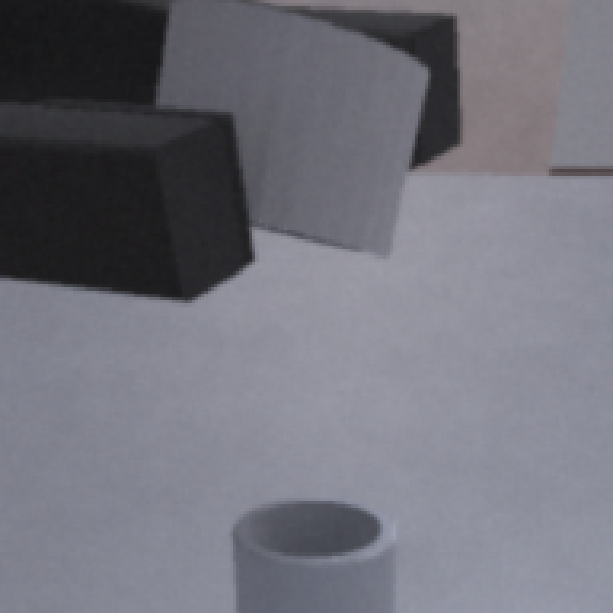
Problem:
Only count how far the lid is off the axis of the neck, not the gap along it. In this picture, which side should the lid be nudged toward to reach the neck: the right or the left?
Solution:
It should be nudged toward the right.
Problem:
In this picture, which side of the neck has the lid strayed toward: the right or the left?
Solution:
It has strayed toward the left.
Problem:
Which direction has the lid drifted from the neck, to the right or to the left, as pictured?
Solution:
It has drifted to the left.
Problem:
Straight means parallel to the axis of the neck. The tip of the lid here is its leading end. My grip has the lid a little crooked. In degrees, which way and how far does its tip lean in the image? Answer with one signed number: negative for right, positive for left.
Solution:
13.2°
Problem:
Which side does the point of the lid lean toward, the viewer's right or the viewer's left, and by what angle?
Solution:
The viewer's left, 13.2°
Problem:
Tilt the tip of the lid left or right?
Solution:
Right
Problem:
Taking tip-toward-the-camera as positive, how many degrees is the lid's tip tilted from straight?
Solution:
13.3 degrees
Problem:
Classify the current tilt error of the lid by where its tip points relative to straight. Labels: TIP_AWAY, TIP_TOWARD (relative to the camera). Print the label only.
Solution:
TIP_TOWARD
